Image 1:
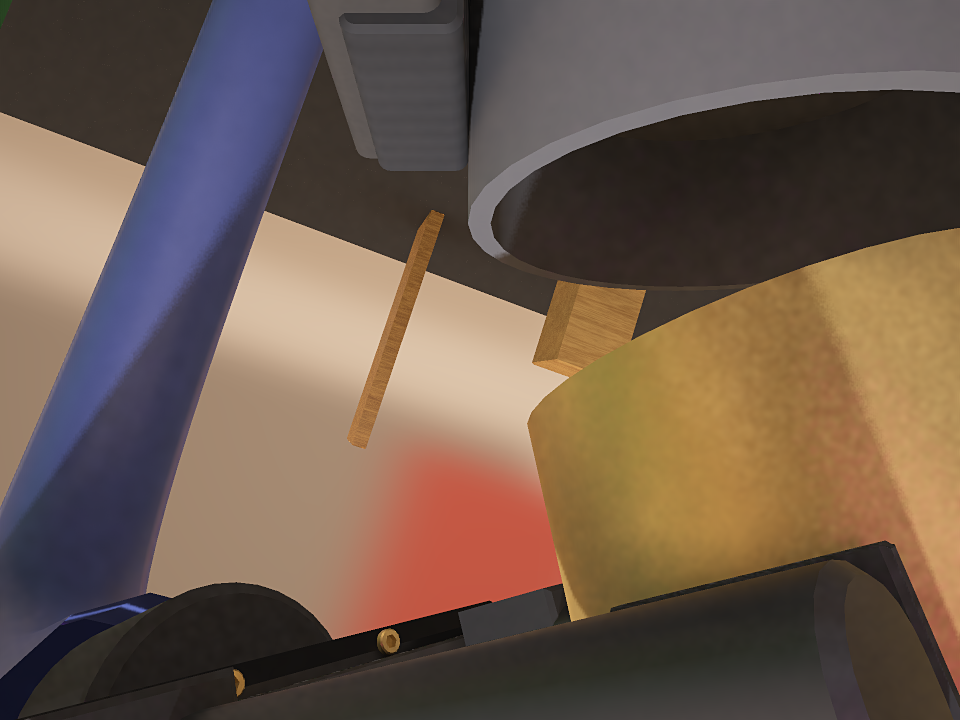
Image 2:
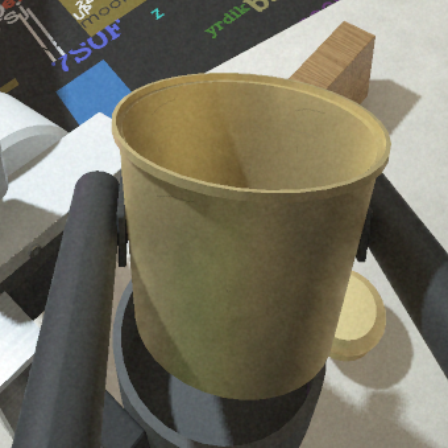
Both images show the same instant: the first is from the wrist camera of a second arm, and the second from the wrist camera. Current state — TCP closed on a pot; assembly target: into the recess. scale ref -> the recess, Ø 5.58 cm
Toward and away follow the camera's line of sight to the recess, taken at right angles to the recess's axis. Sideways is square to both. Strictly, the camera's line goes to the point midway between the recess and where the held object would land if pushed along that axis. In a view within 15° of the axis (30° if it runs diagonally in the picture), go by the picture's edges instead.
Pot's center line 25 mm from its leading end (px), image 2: [237, 229]
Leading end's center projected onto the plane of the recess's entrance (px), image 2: [229, 334]
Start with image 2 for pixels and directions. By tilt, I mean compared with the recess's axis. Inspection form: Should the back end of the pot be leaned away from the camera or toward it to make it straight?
The back end should be leaned 19° toward the camera.
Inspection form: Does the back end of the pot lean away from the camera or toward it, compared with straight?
The back end leans 19° away from the camera.
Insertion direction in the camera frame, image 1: [0.00, -0.99, 0.14]
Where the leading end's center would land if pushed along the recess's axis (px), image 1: [749, 233]
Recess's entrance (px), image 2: [217, 329]
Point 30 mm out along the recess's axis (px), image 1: [765, 506]
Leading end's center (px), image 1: [755, 358]
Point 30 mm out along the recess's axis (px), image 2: [221, 271]
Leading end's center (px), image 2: [231, 309]
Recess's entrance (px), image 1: [750, 223]
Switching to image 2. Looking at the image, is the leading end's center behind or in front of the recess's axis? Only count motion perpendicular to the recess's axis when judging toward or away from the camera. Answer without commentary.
In front
